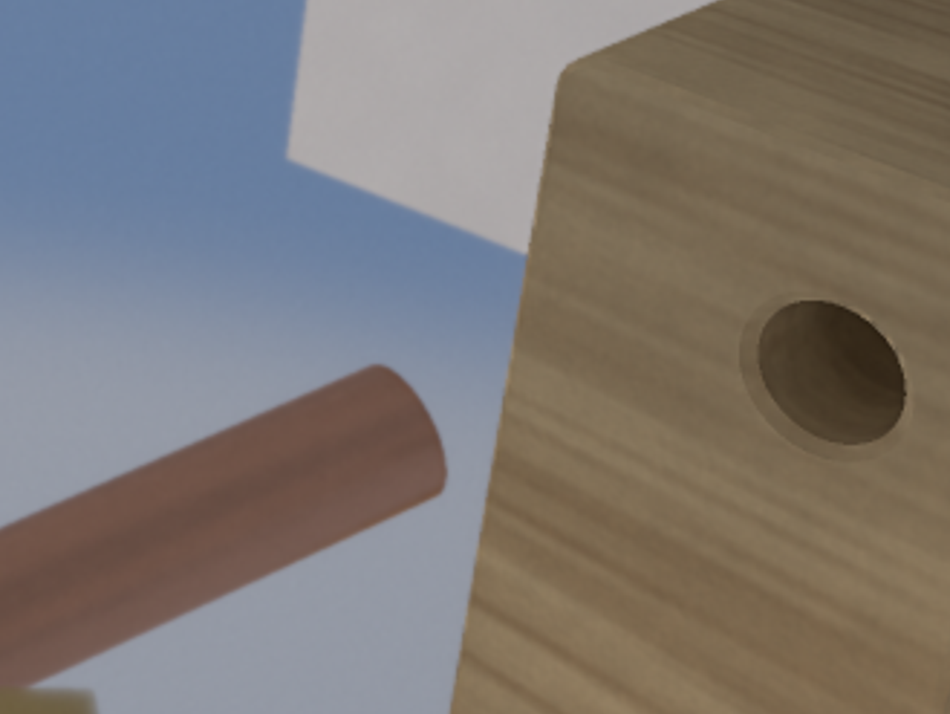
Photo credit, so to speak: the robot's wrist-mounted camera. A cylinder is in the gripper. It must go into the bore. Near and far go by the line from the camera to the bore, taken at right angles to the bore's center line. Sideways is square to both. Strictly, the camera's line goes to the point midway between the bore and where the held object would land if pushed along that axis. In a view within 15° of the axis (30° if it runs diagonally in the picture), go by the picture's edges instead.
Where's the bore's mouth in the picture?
(823, 376)

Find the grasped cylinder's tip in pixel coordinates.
(401, 430)

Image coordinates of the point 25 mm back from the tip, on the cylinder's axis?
(56, 587)

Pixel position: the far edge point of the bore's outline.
(769, 407)

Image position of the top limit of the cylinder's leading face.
(366, 366)

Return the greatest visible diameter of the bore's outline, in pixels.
165 px

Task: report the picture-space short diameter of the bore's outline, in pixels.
125 px

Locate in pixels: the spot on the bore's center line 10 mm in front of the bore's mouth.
(750, 426)

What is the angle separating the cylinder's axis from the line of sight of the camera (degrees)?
63.2°

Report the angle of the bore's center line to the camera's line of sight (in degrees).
33.9°

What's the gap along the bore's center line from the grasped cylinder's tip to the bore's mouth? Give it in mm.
31 mm

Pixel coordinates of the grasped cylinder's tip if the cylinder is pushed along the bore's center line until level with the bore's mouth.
(656, 286)

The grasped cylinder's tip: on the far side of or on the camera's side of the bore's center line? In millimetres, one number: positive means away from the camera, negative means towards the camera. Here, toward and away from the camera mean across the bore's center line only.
7

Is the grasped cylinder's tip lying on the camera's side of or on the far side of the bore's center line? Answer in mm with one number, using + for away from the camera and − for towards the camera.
7

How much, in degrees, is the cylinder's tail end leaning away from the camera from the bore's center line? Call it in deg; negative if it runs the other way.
19.9

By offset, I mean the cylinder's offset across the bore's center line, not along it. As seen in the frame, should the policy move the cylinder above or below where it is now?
Below

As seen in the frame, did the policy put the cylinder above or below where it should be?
Above
